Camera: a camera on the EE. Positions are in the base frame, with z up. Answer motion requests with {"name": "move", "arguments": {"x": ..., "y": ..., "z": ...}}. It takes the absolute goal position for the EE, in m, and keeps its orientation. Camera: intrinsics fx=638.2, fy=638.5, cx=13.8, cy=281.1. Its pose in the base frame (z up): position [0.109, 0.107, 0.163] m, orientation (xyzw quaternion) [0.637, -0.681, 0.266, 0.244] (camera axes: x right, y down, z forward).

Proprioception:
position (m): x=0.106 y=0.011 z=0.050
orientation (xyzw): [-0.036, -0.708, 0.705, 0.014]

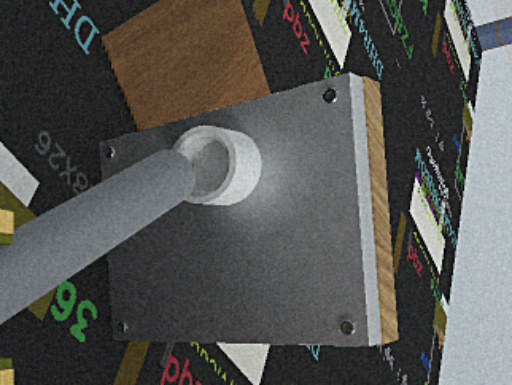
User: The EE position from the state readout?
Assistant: x=0.106 y=0.011 z=0.050

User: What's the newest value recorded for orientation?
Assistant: [-0.036, -0.708, 0.705, 0.014]

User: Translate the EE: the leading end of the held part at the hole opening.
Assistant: {"name": "move", "arguments": {"x": 0.109, "y": 0.001, "z": 0.055}}
